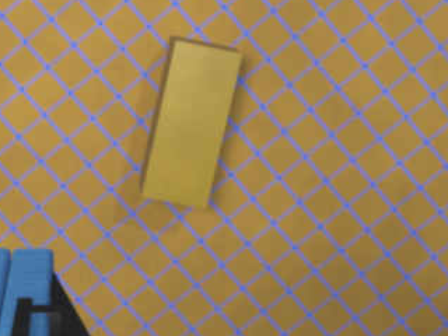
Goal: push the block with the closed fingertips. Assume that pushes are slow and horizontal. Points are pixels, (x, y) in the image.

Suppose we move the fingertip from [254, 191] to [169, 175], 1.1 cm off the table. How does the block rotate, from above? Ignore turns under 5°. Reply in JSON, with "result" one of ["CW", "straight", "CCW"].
{"result": "CW"}
